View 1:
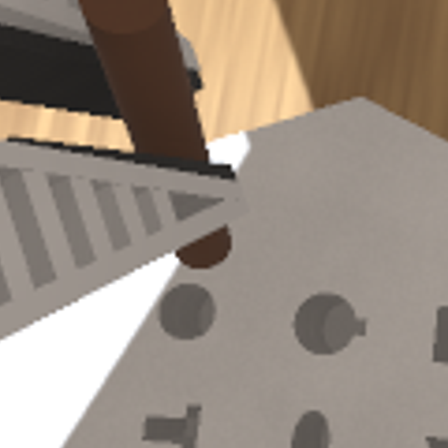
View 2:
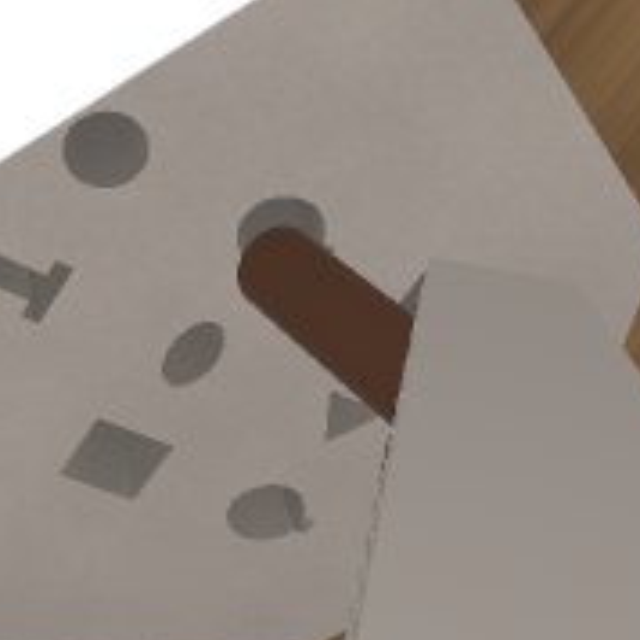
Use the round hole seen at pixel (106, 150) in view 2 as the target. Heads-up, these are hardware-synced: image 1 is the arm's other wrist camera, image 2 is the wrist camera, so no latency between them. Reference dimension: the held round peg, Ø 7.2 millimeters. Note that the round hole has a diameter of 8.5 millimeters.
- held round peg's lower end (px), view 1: (202, 243)
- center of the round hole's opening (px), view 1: (186, 311)
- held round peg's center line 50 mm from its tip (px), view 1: (130, 21)
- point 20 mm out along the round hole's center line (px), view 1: (123, 301)
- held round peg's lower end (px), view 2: (276, 266)
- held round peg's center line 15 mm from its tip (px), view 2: (375, 347)
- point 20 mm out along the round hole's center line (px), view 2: (116, 274)
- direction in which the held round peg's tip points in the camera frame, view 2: [-0.61, -0.28, 0.74]
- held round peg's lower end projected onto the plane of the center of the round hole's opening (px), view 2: (240, 129)
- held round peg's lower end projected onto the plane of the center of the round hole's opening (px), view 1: (262, 262)

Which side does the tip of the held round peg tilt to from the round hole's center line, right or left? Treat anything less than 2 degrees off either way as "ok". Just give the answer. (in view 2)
left

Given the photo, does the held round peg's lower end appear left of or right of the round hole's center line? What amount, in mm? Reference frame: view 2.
right, 13.1 mm

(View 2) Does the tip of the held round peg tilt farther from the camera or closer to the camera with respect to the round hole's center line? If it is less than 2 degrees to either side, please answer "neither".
farther

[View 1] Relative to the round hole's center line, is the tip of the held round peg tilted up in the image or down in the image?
down
